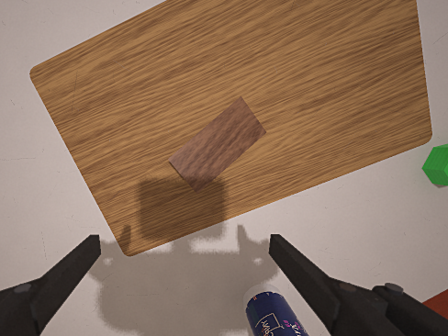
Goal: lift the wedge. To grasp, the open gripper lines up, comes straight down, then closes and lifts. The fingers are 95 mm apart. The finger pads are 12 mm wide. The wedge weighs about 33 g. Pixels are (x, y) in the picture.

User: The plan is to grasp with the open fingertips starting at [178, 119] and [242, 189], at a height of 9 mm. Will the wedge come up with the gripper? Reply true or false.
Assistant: true
